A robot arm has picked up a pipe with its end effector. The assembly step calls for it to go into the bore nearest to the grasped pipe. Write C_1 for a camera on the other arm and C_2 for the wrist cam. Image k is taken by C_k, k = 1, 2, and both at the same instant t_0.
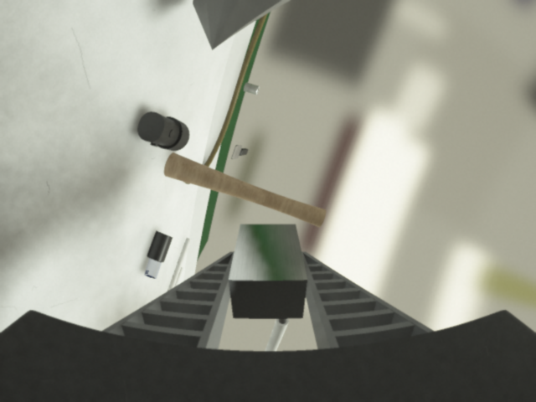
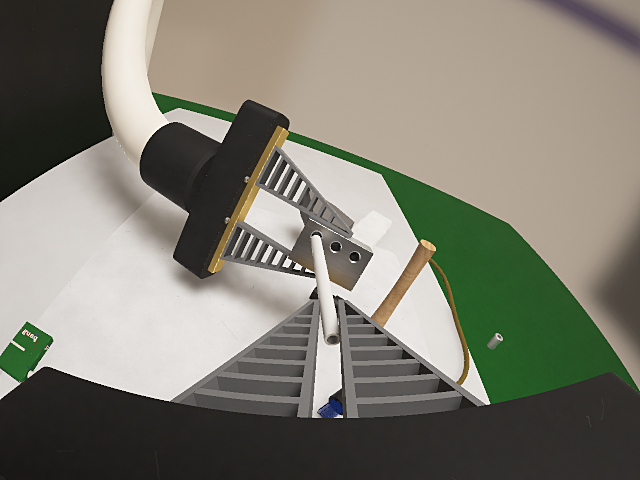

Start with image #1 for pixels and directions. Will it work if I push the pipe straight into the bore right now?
Not yet. Tilt the pipe's tail end 9° right and 11° to the near side, pivoting on its leading end. Then push it straight in.
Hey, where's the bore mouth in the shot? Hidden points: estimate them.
(283,303)
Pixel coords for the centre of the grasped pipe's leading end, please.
(282,320)
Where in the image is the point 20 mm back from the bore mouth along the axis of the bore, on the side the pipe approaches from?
(281,329)
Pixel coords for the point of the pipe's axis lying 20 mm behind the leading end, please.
(275,337)
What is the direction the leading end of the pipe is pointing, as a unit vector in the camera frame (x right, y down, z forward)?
[0.15, -0.83, -0.54]
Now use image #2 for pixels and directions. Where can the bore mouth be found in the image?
(316,236)
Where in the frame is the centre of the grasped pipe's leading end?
(315,239)
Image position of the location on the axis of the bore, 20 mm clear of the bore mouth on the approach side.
(315,242)
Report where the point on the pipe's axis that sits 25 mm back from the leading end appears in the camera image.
(318,257)
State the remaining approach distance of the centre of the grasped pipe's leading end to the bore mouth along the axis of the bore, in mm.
12.3 mm
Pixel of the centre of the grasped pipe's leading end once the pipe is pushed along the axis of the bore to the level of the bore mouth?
(316,236)
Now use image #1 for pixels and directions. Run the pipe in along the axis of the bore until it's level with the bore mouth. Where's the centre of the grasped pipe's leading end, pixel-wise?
(283,303)
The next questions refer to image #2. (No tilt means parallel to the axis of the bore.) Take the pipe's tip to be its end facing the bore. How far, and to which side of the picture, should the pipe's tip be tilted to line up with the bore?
6° to the right
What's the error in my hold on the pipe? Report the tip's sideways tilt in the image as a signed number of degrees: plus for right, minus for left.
-6°
